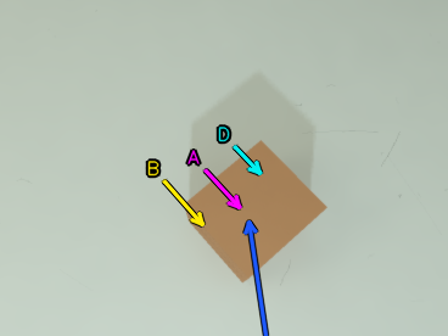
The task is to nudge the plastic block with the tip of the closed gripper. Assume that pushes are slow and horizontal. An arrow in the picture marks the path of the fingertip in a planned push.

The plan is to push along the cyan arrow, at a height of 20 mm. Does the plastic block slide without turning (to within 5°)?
No.
